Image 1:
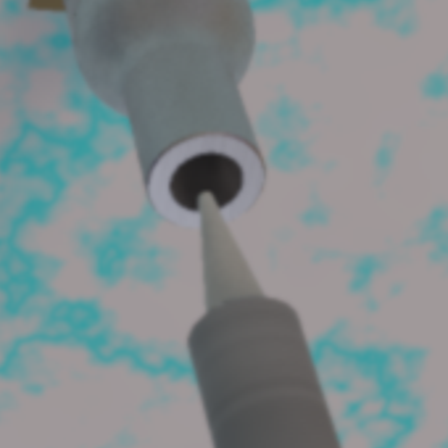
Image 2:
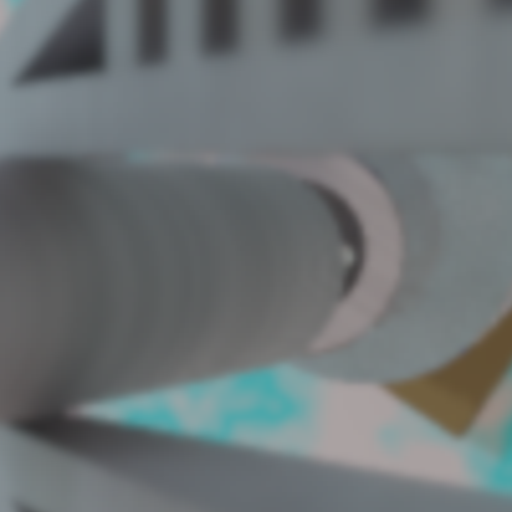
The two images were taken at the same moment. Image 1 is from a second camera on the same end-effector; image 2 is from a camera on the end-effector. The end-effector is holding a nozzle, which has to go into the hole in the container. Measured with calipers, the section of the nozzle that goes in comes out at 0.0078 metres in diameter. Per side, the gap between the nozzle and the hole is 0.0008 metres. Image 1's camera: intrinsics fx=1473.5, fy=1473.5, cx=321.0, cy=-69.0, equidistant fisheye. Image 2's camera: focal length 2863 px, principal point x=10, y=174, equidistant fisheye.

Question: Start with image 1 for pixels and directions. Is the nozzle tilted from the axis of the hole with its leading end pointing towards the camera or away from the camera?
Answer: towards
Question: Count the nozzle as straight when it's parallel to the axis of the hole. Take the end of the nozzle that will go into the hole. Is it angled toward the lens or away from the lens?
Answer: Toward the lens
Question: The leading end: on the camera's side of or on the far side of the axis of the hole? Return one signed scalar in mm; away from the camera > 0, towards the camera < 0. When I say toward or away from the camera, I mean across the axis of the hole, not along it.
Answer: -4
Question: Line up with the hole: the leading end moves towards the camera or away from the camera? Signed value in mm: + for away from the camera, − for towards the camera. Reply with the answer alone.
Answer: 4
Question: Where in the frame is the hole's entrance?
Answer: x=206, y=182
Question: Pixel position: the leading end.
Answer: x=205, y=197
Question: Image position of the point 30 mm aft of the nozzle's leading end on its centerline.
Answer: x=263, y=401
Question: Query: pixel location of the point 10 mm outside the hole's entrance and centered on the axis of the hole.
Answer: x=221, y=234
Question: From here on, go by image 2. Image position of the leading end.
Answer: x=341, y=256
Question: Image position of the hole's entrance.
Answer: x=298, y=248
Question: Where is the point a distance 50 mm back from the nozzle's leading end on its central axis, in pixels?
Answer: x=59, y=283
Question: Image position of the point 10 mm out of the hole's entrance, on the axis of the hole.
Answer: x=274, y=257
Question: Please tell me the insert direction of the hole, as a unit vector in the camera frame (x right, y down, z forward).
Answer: [0.25, -0.03, 0.97]
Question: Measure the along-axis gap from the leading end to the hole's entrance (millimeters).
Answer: 7 mm
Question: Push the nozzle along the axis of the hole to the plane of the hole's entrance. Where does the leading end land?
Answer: x=356, y=249
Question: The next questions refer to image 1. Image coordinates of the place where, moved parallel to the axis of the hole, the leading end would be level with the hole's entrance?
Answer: x=194, y=159
